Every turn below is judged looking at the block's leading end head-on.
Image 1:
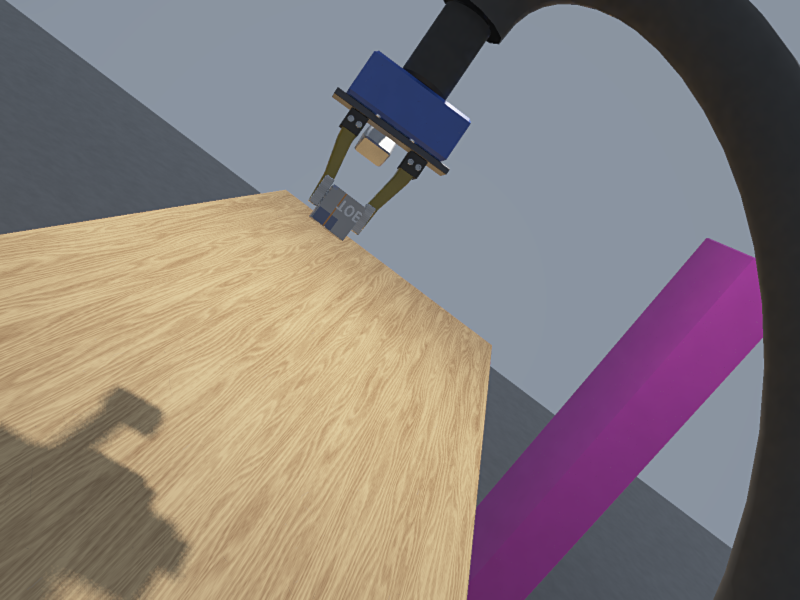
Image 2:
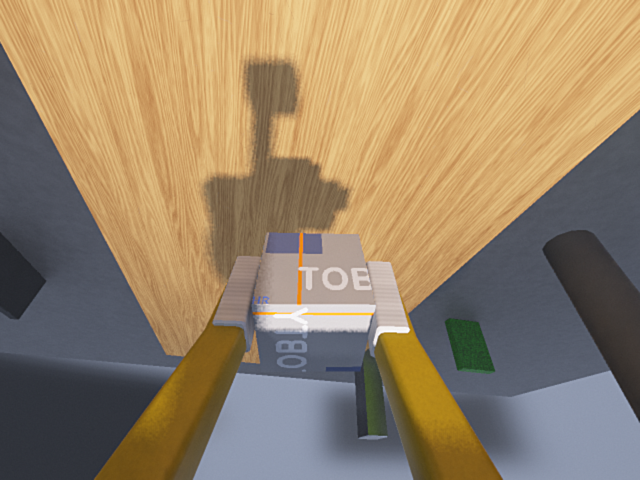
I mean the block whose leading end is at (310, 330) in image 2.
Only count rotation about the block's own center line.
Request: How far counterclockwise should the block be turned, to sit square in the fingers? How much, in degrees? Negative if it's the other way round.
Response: 3
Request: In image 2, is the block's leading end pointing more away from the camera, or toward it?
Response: Away
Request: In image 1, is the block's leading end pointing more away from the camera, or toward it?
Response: Toward
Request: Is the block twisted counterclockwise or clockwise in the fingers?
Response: Clockwise
